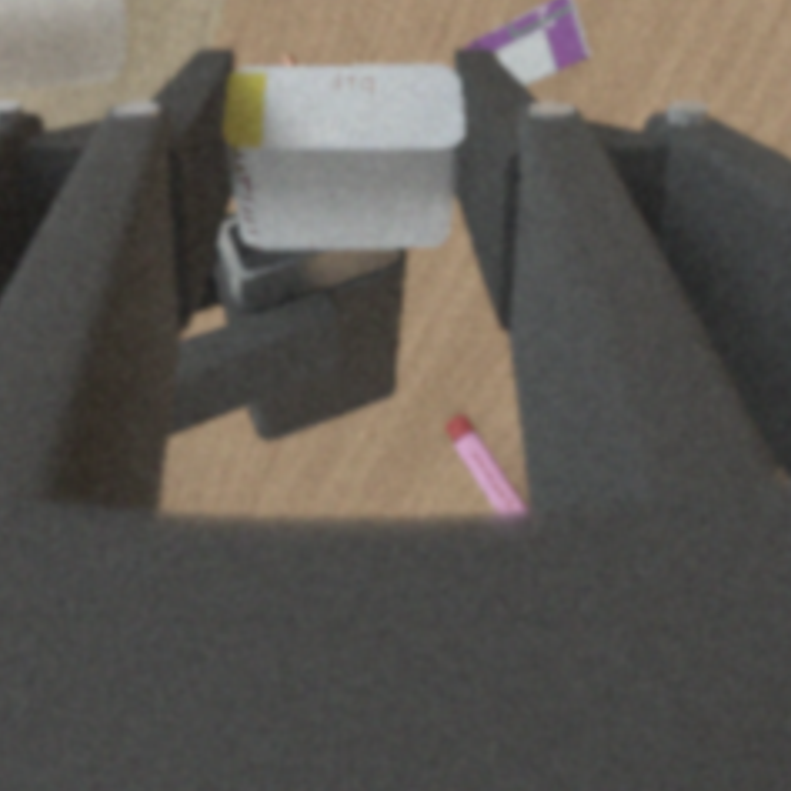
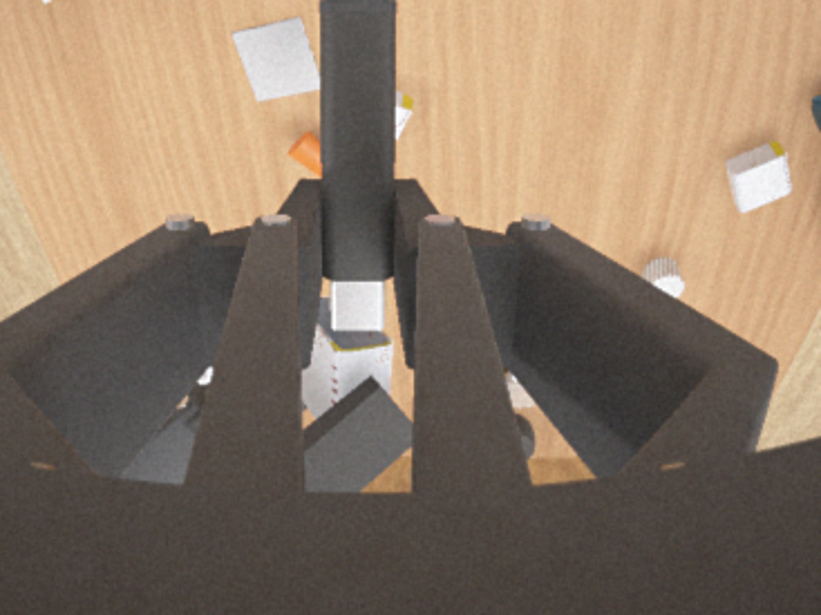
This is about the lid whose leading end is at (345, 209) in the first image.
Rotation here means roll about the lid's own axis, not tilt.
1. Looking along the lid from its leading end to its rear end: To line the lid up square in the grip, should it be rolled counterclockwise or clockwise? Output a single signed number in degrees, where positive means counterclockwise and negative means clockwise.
0
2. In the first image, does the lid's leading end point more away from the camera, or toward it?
away
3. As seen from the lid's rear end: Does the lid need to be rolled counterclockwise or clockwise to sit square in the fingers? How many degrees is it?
0°
